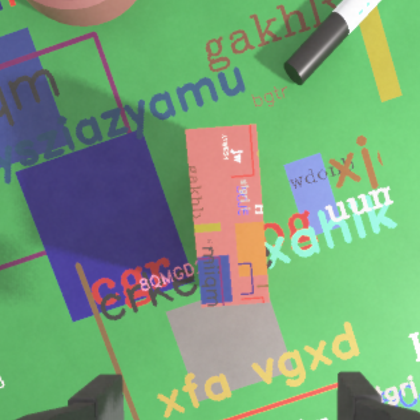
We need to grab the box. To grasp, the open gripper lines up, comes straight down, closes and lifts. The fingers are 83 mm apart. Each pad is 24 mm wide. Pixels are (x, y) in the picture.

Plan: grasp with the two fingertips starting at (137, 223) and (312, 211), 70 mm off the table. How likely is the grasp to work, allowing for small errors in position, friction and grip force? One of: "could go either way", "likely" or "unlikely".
could go either way
